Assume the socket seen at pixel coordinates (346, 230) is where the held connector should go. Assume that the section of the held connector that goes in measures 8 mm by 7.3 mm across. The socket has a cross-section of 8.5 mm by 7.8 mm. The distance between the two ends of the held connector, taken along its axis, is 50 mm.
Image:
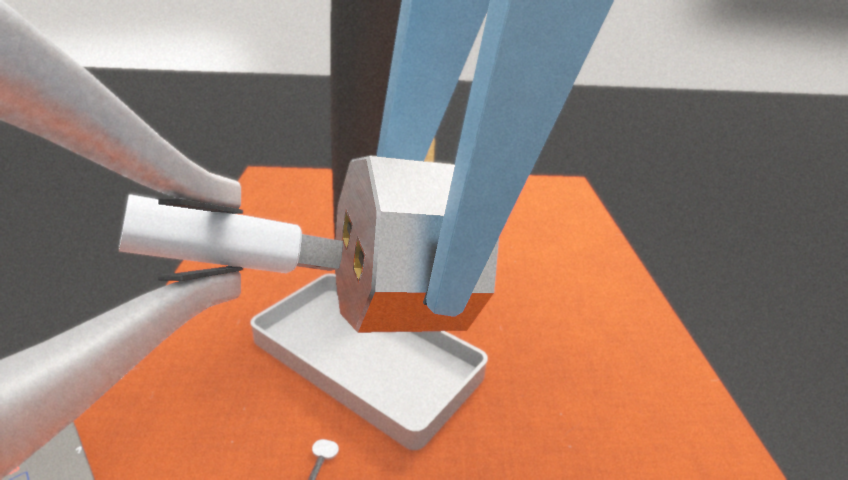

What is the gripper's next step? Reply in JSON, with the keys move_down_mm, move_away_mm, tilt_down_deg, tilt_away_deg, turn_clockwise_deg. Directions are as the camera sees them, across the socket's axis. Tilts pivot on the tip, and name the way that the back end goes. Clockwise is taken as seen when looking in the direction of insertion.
{"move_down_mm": -7.3, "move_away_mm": 4.2, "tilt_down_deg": 7, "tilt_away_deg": 9, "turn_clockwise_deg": 39}
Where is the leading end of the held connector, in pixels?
(336, 256)
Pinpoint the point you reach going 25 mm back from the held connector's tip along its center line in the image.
(241, 241)
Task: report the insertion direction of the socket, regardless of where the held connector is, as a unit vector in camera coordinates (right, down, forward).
[0.93, 0.05, 0.36]
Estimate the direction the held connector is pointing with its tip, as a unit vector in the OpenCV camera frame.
[0.85, 0.16, 0.50]
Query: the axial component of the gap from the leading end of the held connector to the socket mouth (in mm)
3
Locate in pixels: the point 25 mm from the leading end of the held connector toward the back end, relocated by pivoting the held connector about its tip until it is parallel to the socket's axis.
(238, 253)
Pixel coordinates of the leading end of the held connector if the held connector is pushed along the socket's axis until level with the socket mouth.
(349, 257)
